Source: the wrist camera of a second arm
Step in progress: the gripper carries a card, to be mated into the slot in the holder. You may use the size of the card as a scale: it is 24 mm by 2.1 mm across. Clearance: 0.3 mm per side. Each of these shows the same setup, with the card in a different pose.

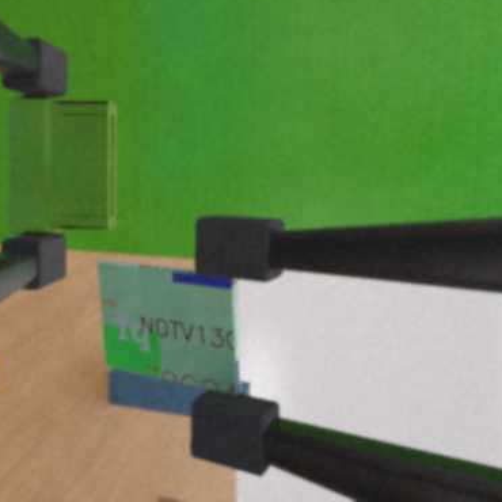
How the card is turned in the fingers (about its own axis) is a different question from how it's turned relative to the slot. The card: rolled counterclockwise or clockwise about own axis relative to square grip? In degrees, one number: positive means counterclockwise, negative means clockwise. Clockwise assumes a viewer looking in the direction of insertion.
10

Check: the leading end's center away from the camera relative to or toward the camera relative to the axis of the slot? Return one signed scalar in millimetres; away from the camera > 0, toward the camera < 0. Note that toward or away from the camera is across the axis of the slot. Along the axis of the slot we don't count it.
-7.4

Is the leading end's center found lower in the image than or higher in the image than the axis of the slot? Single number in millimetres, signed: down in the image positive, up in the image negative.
34.1

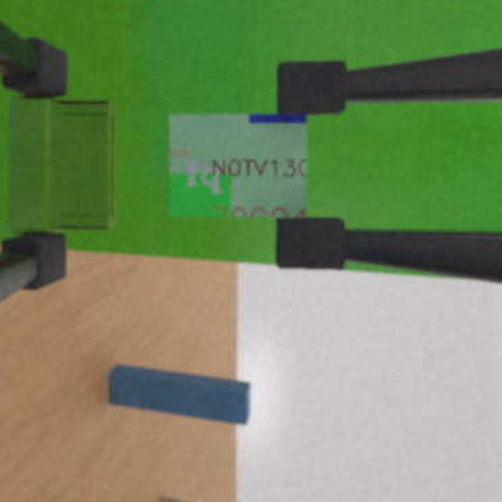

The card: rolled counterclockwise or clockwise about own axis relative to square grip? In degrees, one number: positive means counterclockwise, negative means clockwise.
0

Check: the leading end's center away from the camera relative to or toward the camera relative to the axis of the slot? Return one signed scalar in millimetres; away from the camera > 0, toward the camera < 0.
0.0

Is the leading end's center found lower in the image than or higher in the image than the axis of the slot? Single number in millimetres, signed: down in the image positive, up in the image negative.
0.0

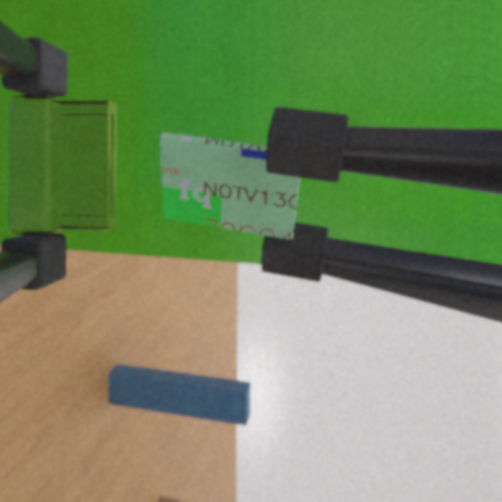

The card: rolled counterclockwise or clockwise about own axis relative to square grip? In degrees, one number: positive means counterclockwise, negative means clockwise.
-10

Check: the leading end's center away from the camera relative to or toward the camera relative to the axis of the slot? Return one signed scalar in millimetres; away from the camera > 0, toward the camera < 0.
0.5

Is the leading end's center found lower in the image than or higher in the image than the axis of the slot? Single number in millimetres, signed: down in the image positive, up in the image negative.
2.8

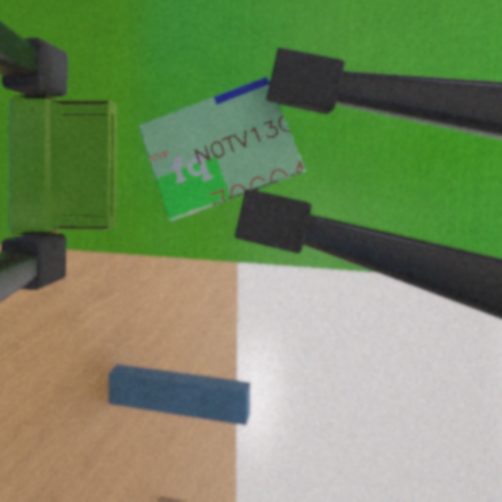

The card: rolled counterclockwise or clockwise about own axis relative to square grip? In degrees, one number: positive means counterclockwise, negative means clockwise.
-17

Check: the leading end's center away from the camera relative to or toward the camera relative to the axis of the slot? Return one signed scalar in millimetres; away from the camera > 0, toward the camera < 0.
-4.7

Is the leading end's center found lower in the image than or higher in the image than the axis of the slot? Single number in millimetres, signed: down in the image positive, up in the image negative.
1.7

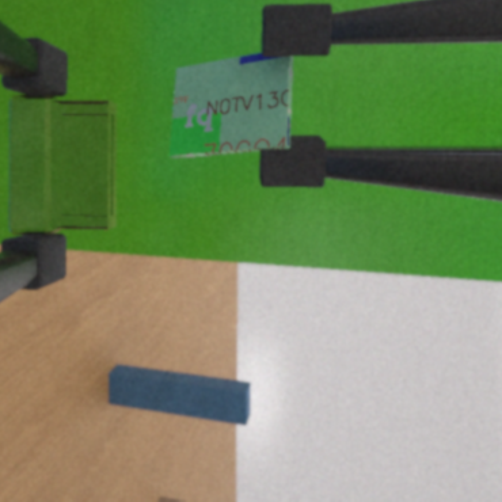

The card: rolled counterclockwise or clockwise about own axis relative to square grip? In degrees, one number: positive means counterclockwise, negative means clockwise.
-25

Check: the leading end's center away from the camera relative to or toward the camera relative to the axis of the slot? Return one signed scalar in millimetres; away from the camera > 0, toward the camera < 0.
13.8

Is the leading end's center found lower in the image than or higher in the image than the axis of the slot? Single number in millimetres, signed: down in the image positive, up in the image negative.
-13.1

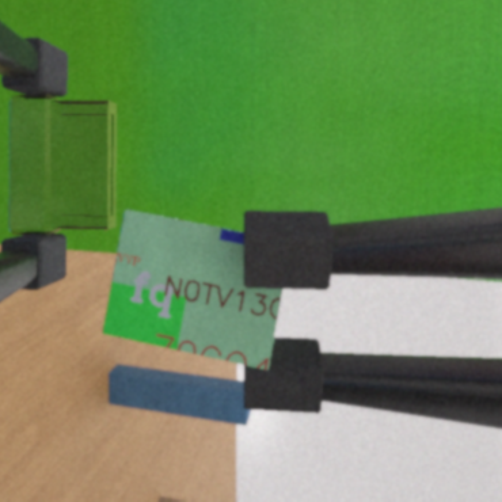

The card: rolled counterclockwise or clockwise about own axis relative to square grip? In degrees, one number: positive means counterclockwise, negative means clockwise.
-27

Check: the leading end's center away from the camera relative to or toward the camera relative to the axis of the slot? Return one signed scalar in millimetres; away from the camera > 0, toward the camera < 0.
-25.7

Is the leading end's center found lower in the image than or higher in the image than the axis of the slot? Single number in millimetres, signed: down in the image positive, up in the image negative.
22.6

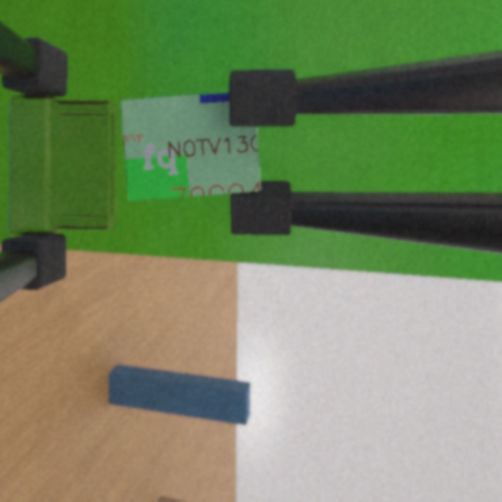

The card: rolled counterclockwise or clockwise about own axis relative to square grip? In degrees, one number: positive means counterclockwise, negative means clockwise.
-22

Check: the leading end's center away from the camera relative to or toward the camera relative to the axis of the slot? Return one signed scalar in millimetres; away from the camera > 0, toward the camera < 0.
-0.1

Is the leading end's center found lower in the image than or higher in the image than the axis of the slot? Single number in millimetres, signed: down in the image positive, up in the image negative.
-3.4

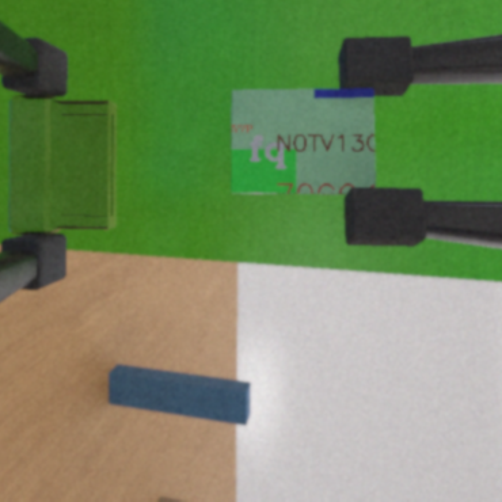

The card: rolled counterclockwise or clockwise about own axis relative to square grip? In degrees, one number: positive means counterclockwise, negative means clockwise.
8

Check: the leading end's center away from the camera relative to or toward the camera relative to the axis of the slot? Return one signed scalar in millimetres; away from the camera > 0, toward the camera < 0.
-2.0

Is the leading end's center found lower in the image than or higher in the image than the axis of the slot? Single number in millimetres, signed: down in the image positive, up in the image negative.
-5.6
